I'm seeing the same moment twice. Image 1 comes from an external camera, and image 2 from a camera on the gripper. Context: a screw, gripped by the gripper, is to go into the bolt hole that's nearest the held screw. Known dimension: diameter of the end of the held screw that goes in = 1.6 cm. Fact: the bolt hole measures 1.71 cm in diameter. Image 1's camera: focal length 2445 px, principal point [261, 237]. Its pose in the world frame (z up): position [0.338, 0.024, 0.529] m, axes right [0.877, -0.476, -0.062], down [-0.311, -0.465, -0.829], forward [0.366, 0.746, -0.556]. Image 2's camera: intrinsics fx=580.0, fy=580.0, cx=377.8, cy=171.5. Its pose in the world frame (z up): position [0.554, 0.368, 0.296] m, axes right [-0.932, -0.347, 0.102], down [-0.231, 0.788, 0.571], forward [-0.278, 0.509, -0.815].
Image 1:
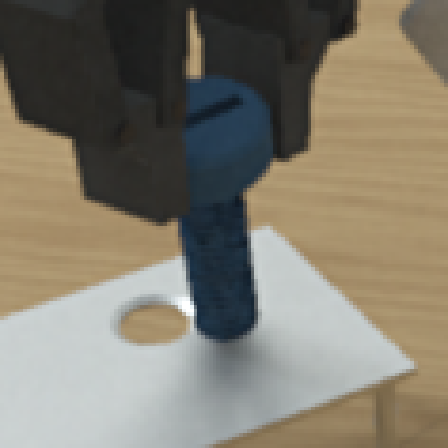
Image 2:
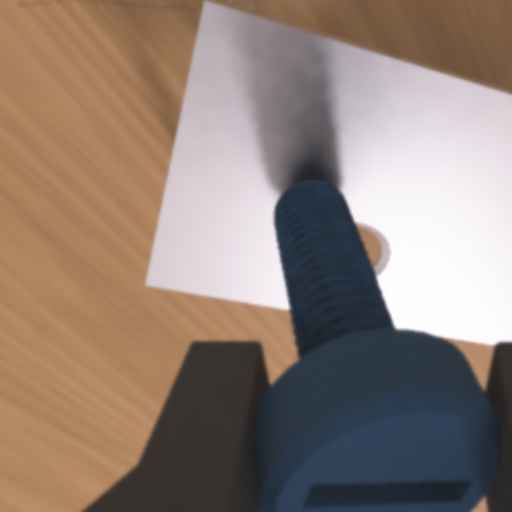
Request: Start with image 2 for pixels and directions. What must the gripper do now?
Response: Swing the screw's back end 9° to the left and 6° further from the camera, pivoting on its tip. Move the screw 7.2 mm to the right and 16.4 mm further from the camera. Then guide it straight in.
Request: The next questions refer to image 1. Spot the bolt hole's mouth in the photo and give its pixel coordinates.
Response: [154, 319]
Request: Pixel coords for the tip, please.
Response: [226, 319]
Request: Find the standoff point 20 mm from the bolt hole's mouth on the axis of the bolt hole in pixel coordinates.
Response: [147, 249]
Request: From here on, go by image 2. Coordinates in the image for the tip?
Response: [310, 211]
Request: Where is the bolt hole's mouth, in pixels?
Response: [345, 256]
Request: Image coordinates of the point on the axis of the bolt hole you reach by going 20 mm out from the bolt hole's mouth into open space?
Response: [351, 324]
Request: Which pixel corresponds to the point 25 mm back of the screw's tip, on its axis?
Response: [332, 287]
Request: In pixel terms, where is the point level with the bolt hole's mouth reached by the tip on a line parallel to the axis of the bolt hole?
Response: [310, 201]
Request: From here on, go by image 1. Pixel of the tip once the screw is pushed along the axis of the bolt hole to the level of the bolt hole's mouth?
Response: [227, 330]
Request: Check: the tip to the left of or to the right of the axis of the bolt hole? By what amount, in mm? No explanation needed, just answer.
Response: Right, 16.6 mm
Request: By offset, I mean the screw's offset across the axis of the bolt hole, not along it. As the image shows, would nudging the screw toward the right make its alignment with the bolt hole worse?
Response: Yes
